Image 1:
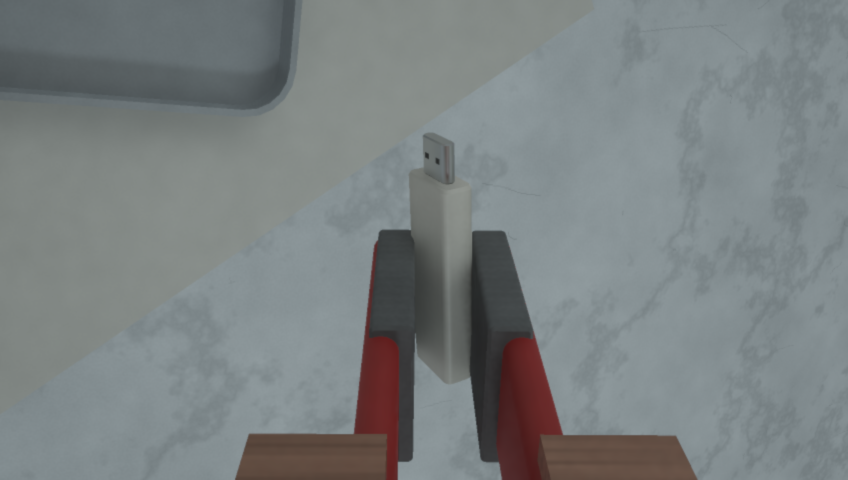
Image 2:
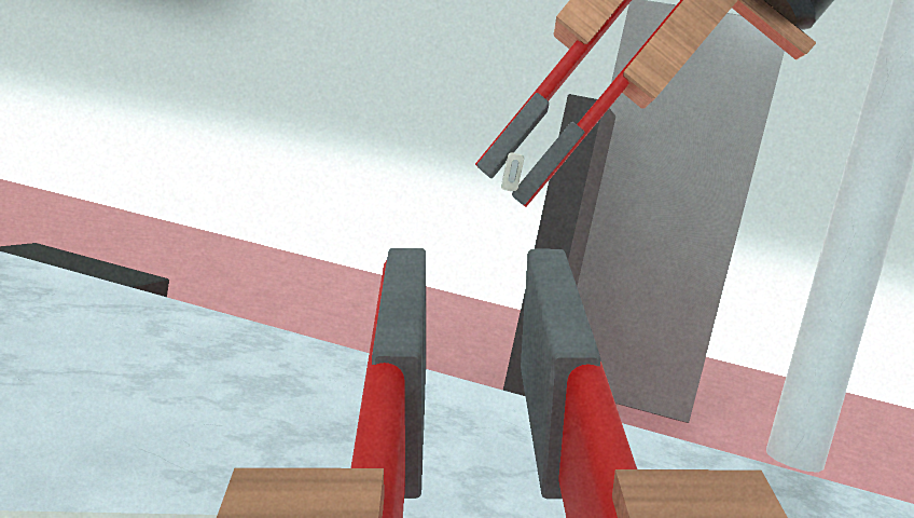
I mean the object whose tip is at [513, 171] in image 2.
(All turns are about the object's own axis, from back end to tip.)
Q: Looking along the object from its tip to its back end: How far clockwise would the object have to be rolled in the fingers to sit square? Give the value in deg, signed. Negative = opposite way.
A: 28
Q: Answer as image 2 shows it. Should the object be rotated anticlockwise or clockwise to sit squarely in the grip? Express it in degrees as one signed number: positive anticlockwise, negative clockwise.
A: -28
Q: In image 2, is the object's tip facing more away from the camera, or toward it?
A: Toward
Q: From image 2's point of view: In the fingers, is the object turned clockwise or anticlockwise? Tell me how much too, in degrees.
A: Anticlockwise, 28 degrees
